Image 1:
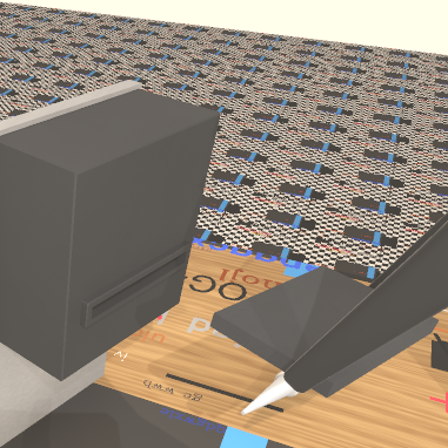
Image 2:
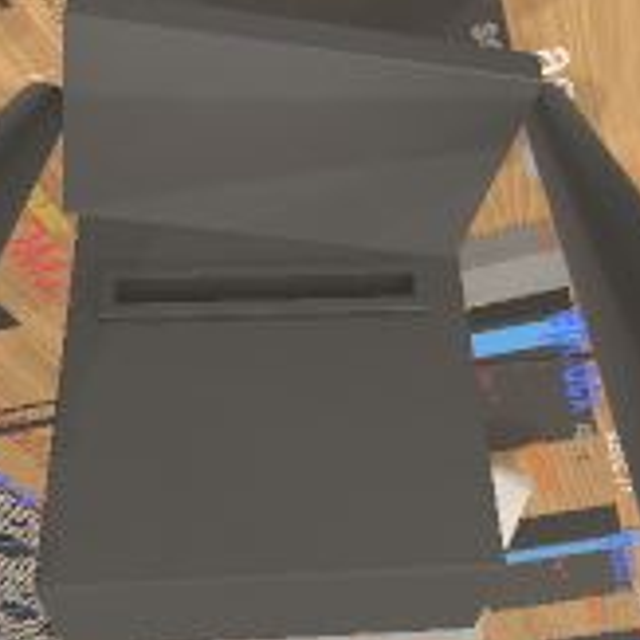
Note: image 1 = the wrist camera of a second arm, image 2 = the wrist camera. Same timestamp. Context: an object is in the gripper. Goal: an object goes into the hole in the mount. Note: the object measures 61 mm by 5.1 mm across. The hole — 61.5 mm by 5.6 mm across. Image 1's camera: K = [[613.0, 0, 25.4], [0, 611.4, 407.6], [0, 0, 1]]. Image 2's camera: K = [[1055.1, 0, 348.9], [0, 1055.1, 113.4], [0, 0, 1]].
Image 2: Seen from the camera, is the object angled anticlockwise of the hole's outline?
No
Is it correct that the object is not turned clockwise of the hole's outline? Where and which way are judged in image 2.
No
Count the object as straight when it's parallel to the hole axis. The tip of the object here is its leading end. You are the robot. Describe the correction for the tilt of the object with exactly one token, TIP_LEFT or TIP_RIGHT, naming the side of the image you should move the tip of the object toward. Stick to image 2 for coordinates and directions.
TIP_RIGHT
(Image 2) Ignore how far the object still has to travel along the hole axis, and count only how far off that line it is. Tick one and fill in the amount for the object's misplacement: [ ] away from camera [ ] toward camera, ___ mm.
Toward camera, 18.9 mm
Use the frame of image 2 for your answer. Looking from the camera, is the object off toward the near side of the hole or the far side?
Near side
